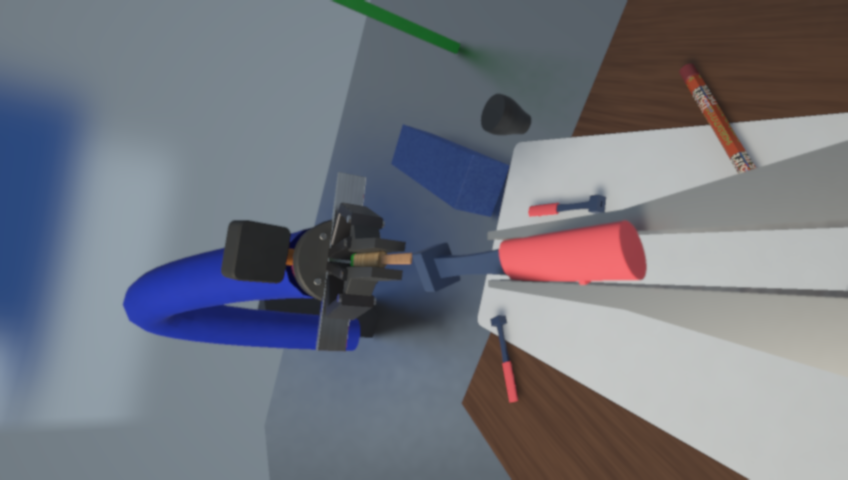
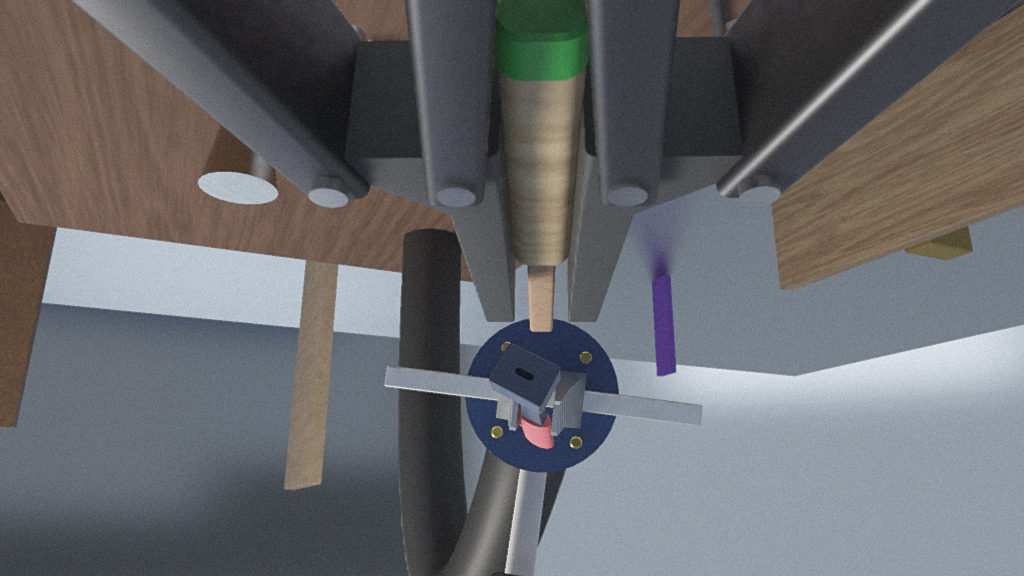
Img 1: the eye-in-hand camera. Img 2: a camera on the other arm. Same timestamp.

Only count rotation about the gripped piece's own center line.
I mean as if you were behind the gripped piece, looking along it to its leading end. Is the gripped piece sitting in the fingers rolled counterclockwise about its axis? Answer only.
yes

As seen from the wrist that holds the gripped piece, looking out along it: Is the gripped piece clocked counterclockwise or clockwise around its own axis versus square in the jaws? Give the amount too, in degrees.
counterclockwise, 20.7°

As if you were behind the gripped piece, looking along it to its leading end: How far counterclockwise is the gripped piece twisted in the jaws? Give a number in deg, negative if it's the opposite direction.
20.7
